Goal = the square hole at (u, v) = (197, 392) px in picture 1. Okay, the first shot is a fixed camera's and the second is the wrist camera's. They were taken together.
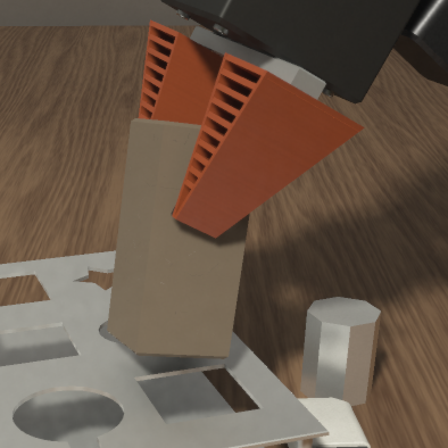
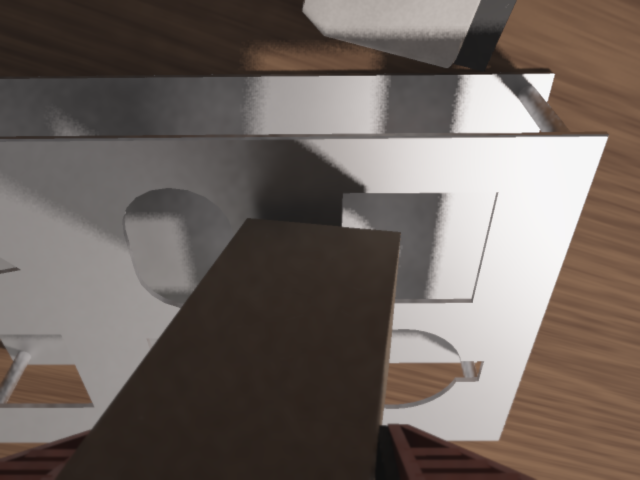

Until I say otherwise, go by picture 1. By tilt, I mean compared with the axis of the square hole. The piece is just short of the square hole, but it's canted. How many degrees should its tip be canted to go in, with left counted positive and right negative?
-6°
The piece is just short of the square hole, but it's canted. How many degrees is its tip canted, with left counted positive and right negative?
+6°
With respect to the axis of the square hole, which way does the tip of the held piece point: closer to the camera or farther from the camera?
Closer
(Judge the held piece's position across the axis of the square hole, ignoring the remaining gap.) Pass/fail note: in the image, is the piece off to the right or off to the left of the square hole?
Off to the left
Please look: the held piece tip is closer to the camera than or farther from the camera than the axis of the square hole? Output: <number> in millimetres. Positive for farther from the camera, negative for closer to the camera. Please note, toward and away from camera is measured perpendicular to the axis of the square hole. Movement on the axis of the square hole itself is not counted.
+19.4
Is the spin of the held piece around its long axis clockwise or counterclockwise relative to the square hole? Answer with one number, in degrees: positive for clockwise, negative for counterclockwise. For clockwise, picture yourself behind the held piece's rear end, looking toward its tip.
0
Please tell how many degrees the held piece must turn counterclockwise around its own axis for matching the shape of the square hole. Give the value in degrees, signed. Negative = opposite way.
0
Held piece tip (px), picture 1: (165, 346)
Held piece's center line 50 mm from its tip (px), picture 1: (183, 207)
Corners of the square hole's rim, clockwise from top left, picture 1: (134, 377), (224, 363), (264, 408), (166, 424)
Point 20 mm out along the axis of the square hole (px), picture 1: (198, 340)
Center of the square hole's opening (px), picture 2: (413, 252)
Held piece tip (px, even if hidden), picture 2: (322, 287)
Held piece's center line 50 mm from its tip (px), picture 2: (263, 458)
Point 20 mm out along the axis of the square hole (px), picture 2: (425, 312)
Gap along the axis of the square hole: 8.1 mm
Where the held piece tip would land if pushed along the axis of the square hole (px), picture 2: (322, 265)
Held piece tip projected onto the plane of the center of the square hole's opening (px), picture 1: (165, 366)
